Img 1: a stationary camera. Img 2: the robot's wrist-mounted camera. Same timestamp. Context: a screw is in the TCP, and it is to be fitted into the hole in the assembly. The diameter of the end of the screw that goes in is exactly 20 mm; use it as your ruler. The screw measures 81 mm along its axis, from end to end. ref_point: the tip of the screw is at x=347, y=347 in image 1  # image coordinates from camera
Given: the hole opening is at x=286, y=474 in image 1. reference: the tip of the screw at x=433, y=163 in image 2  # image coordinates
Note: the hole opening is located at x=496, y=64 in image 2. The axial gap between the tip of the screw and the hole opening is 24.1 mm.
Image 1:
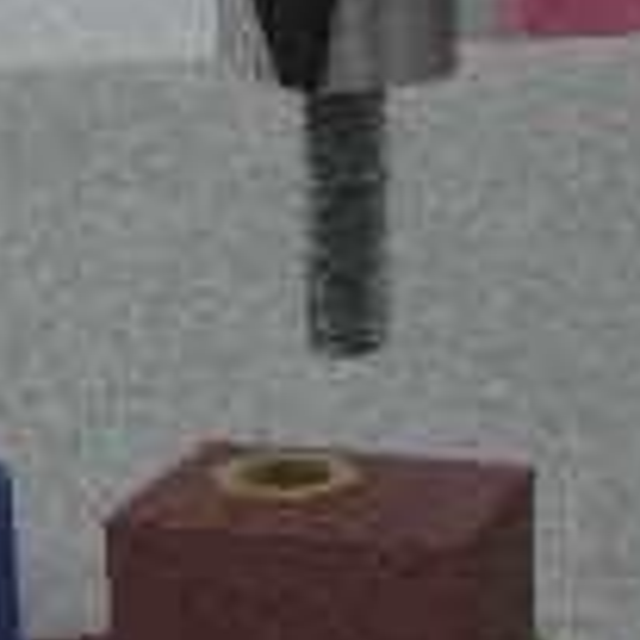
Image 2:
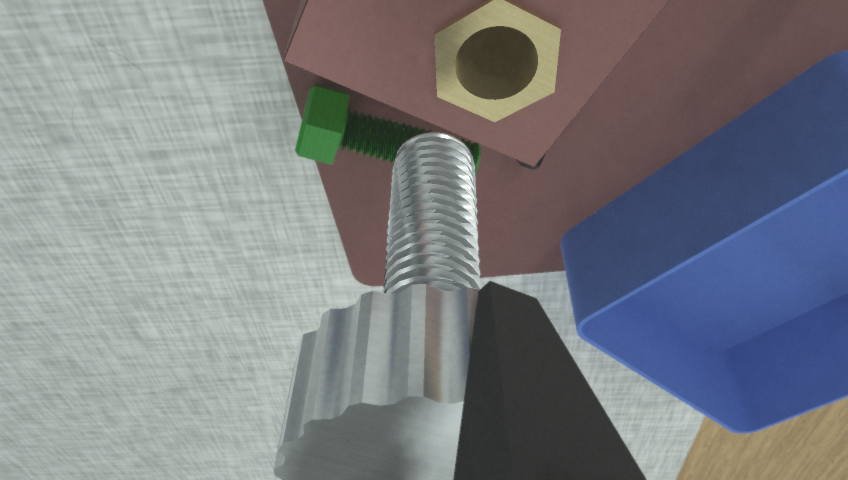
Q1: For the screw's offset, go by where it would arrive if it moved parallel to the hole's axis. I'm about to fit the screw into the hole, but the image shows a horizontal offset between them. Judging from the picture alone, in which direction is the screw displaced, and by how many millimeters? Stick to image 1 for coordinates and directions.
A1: Right, 14.2 mm.
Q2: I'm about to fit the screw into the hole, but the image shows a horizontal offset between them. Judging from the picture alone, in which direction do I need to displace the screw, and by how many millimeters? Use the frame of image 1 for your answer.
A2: Left, 14.2 mm.
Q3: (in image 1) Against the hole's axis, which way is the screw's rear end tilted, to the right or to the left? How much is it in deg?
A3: right, 1°
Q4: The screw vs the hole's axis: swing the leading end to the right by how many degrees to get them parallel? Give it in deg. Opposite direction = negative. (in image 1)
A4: 1
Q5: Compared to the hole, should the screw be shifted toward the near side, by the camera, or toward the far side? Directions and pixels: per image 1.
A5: Toward the near side, 14.7 mm.
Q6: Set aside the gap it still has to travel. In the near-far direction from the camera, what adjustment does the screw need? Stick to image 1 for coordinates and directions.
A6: Move it nearer the camera.
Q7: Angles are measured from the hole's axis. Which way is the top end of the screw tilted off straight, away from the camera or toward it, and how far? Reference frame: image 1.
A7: Toward the camera, 2 degrees
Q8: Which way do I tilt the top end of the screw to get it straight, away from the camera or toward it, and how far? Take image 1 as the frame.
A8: Away from the camera, 2 degrees
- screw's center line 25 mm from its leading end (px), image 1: x=345, y=236
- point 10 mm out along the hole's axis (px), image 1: x=284, y=430
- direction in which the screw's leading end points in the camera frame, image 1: [-0.01, 0.93, 0.38]
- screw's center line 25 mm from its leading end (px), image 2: x=432, y=234
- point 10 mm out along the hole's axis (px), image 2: x=499, y=86
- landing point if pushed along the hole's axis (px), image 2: x=433, y=106
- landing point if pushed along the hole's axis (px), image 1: x=350, y=453
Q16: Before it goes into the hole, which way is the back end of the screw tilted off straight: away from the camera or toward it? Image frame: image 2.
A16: The back end is tilted 2° toward the camera.
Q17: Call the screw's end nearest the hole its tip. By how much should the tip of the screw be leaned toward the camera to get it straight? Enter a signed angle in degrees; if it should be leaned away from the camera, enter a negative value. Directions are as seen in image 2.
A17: 2°
